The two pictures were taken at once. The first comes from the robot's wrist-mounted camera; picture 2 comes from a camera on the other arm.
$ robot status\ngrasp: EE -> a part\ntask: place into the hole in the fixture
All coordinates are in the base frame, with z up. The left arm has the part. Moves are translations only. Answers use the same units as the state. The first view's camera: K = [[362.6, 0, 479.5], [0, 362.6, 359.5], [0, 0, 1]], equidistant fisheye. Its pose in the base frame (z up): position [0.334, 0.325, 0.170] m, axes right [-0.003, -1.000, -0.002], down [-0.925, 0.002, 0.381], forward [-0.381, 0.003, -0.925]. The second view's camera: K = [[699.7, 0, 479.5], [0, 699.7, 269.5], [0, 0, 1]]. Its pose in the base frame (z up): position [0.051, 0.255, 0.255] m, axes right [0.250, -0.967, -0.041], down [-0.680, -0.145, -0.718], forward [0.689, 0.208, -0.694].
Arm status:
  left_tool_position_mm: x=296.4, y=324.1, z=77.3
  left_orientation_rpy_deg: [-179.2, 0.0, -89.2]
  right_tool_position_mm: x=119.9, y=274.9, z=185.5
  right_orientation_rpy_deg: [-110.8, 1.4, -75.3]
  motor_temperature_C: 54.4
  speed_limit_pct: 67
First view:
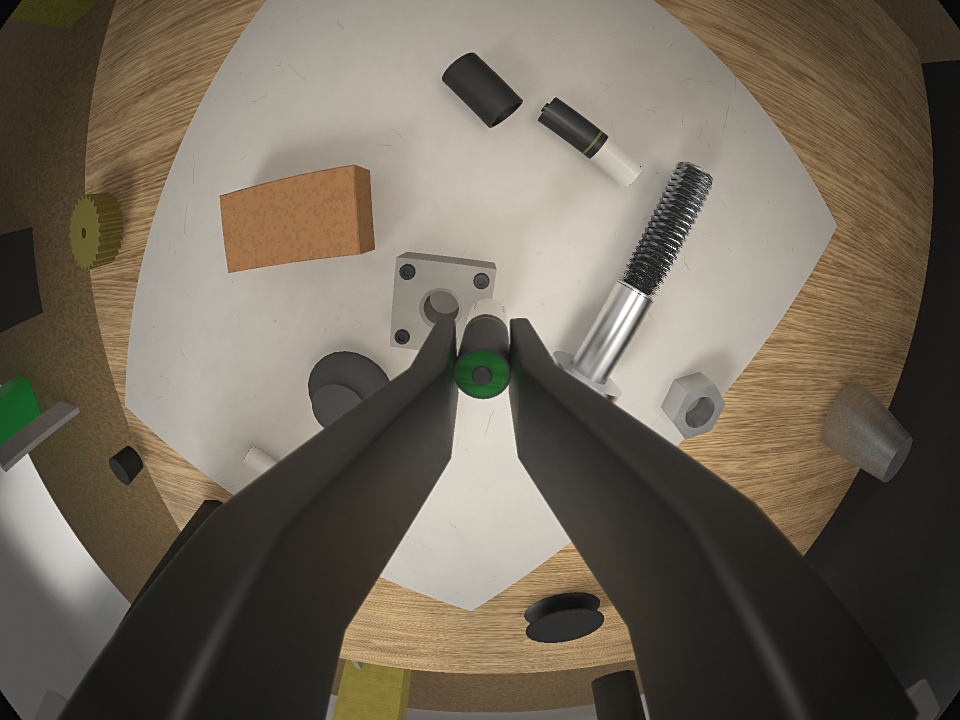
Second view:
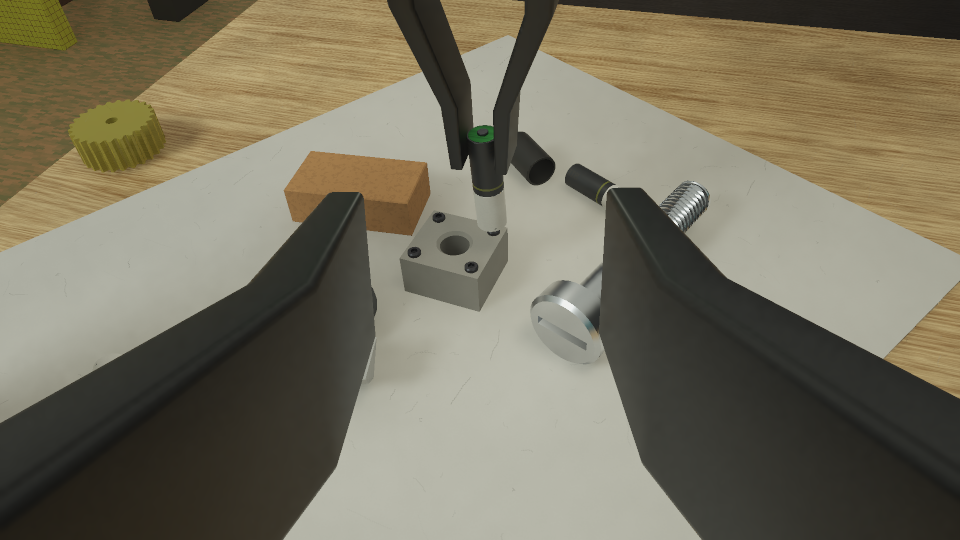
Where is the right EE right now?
x=119.9, y=274.9, z=185.5

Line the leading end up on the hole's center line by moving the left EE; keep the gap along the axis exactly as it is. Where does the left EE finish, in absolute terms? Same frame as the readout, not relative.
x=295.4, y=343.6, z=77.3

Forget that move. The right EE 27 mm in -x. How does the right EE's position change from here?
x=-27.0, y=0.0, z=0.0
